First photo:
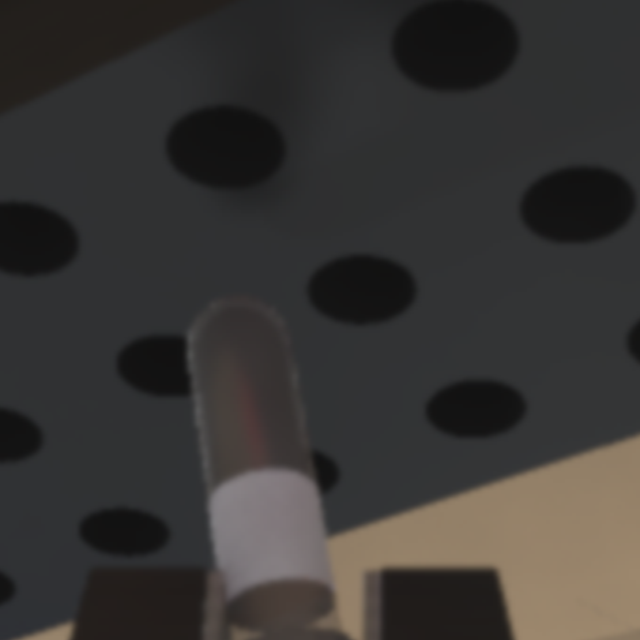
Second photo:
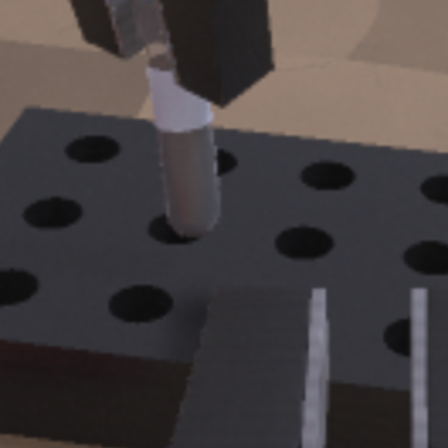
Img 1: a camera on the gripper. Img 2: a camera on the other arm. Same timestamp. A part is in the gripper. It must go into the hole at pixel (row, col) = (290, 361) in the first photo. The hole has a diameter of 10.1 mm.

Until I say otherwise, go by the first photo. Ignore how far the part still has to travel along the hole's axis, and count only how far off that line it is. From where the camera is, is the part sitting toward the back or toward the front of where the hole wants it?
front
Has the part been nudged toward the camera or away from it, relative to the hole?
Toward it
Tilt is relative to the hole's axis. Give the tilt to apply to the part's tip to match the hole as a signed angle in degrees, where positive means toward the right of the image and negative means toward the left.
+9°
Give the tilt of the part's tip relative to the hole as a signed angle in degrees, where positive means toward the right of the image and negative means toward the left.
-9°
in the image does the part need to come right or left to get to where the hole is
right
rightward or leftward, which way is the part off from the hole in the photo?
leftward
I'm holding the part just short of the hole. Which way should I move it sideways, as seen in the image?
Right.
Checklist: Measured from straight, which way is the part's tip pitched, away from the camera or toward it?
The tip is pitched 2° toward the camera.
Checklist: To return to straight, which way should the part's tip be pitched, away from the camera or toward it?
The tip should be pitched 2° away from the camera.
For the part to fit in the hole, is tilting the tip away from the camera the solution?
Yes
